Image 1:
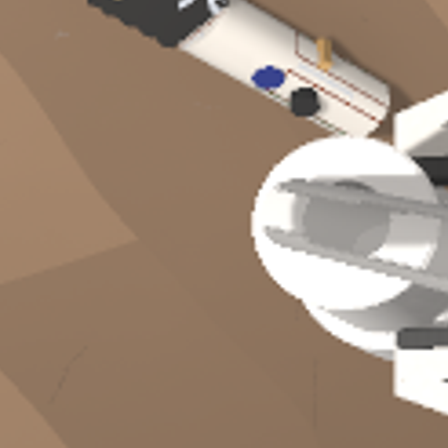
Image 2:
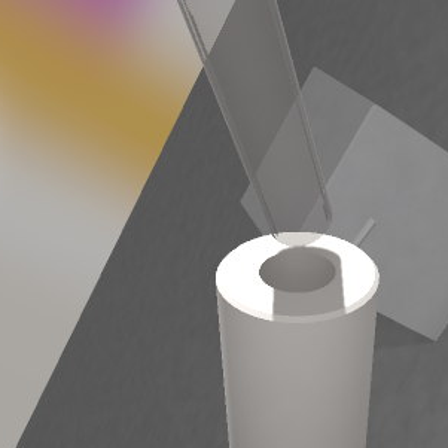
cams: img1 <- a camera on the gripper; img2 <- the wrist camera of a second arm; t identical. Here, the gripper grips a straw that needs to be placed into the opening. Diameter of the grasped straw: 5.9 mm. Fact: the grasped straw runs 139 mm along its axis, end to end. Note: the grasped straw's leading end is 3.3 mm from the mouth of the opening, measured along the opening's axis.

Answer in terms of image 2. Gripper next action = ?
Tilt the straw's back end 11° right and 27° away from the camera, pivoting on its tip. Shift the straw 3.4 mm towards the camera. Then guide it straight in.
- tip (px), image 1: [296, 214]
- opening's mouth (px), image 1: [346, 221]
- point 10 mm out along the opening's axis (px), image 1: [329, 205]
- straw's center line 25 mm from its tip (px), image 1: [414, 241]
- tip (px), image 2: [299, 218]
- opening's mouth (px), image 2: [297, 271]
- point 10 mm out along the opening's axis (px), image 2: [297, 163]
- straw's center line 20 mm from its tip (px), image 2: [241, 43]
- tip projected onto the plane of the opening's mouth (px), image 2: [299, 251]
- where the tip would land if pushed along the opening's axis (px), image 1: [303, 219]
